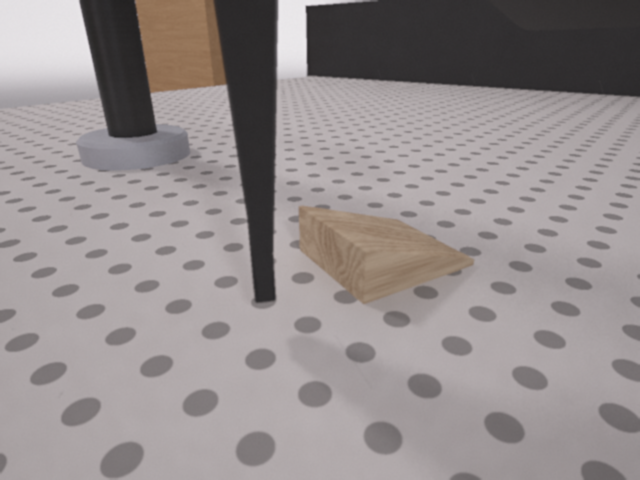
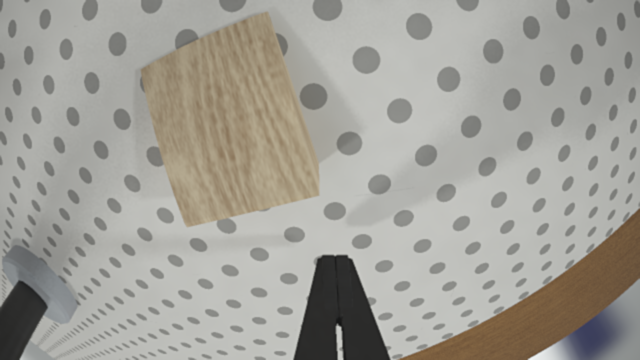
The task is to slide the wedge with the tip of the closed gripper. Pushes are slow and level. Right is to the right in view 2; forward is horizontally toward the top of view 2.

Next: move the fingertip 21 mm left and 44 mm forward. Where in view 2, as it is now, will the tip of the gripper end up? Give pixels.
(277, 168)

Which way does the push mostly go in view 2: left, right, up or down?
up

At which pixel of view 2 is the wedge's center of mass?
(231, 139)

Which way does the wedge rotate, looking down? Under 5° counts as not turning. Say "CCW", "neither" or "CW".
CCW
